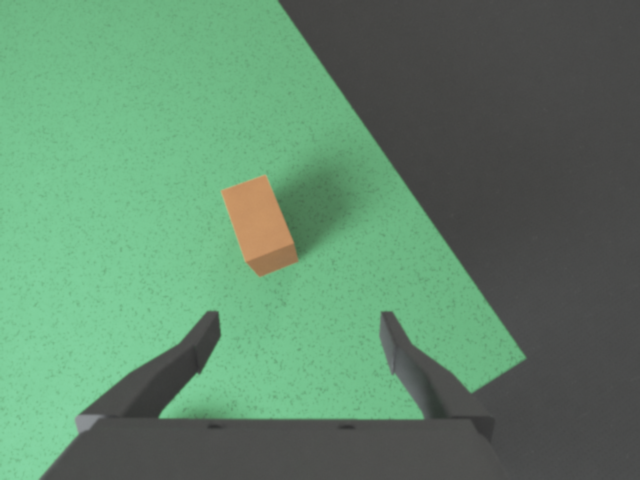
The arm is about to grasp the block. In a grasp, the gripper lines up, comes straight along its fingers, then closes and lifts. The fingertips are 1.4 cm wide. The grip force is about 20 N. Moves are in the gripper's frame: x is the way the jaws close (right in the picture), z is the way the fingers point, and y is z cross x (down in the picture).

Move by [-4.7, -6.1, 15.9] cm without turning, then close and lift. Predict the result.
The fingers miss it, and close on air.
